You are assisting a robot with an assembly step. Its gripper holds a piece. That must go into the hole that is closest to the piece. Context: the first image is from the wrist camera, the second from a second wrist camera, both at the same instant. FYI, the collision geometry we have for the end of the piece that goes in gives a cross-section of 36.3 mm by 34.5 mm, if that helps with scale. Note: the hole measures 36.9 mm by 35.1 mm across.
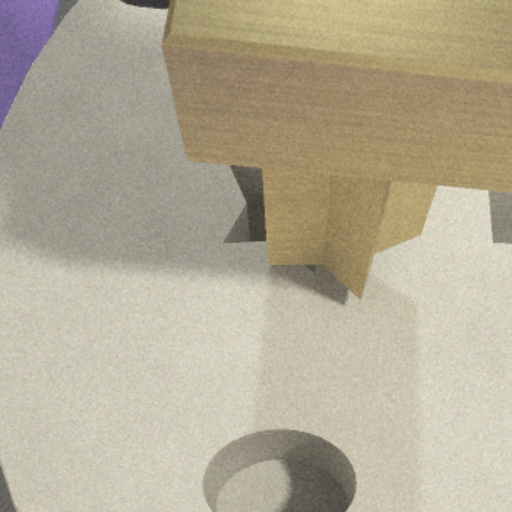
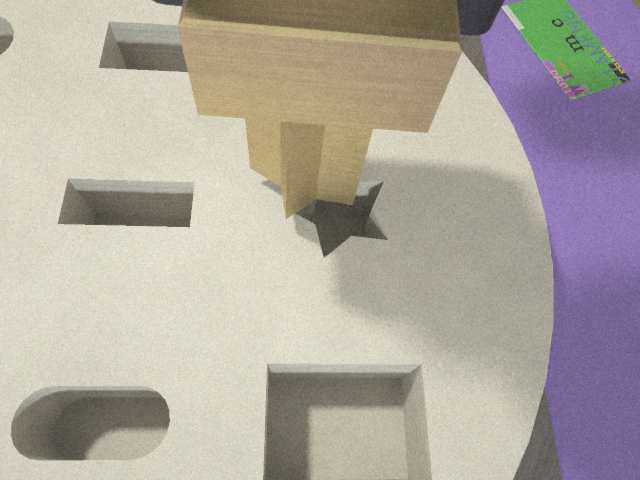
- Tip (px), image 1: [339, 227]
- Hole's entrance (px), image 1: [290, 205]
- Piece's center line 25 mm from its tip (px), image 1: [347, 163]
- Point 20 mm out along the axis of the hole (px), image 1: [290, 153]
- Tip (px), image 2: [307, 172]
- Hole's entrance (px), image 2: [340, 208]
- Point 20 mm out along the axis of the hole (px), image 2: [348, 177]
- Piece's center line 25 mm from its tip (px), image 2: [311, 124]
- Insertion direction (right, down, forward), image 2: [-0.08, 0.41, 0.91]
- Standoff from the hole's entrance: 6.5 mm
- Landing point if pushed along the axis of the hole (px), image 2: [306, 182]
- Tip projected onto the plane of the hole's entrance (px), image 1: [338, 241]

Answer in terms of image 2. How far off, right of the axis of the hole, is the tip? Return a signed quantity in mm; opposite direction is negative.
-13.0

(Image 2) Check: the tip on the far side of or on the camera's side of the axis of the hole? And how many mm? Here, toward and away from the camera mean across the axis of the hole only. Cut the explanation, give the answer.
7.7 mm to the far side

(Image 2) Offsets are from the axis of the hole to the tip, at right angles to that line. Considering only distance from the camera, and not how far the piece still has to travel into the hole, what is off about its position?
It is too far from the camera

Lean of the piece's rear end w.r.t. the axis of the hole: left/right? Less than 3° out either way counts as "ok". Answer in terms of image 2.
ok

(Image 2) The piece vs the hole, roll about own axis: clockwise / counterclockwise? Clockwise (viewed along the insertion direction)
Clockwise

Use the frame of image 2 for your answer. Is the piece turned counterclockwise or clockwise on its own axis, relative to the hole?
Clockwise

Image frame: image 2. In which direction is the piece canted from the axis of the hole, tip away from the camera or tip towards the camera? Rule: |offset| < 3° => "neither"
neither

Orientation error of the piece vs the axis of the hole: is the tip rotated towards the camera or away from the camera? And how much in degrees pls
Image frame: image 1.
1.3° away

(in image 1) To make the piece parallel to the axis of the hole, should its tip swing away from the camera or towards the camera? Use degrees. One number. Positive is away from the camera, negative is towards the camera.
-1.3
